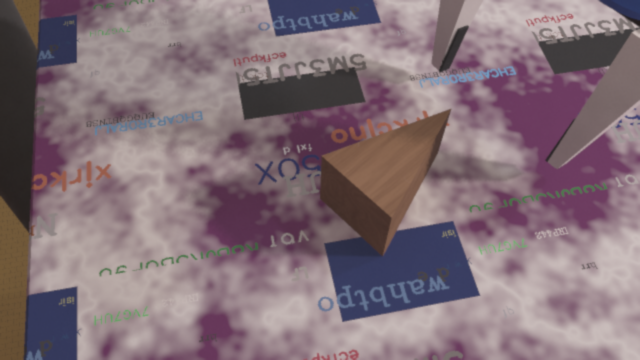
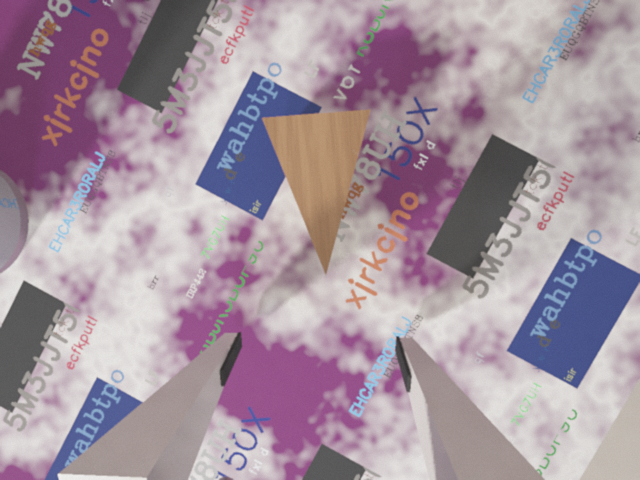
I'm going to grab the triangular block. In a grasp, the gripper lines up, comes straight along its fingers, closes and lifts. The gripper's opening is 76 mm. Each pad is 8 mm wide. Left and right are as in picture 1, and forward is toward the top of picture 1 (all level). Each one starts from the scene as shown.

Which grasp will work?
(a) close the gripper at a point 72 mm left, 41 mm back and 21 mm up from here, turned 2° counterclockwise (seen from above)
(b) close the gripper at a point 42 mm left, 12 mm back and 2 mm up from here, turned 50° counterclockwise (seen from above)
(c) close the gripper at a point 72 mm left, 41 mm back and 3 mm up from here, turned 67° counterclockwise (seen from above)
(a)

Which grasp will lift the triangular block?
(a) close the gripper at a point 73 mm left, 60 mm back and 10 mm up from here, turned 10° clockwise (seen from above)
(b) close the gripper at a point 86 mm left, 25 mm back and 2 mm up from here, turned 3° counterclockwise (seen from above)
(a)

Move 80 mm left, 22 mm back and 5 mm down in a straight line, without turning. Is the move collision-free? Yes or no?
No

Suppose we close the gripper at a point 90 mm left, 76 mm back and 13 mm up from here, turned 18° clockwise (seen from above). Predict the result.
It slips out of the fingers as they lift.

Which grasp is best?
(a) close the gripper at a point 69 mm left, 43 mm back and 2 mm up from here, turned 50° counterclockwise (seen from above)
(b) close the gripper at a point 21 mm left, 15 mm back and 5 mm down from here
(a)

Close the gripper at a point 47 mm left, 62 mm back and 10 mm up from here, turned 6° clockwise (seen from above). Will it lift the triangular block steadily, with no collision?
Yes.

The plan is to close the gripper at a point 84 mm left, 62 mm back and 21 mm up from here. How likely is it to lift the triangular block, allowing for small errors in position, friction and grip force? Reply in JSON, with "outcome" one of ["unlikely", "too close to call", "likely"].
{"outcome": "too close to call"}

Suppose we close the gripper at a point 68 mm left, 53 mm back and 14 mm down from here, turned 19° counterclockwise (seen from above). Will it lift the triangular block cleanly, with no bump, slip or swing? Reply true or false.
false
